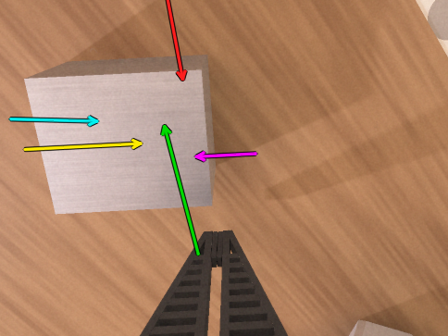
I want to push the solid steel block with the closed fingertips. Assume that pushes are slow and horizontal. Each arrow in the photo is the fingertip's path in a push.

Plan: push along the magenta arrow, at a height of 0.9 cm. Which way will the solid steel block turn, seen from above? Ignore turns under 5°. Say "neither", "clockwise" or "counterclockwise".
clockwise
